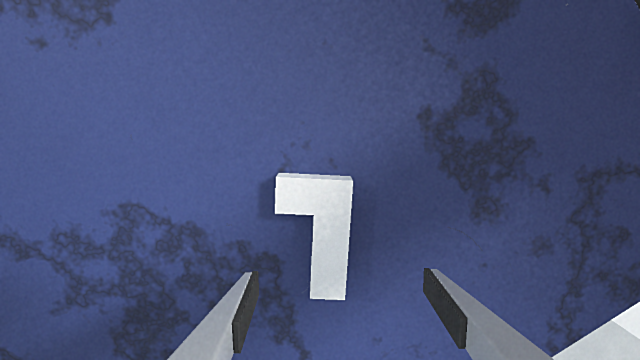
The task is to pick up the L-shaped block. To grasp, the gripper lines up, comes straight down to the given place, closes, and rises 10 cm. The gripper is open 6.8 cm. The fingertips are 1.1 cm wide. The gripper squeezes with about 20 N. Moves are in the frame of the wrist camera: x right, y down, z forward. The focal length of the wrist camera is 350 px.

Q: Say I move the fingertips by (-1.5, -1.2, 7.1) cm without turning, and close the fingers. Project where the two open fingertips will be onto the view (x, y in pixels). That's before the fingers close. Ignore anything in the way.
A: (255, 229) and (365, 227)

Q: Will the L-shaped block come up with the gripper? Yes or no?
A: Yes

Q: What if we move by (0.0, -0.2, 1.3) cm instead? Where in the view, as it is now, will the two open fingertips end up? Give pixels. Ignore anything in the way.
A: (263, 269) and (414, 266)

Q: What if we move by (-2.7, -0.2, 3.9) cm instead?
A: (220, 256) and (350, 253)
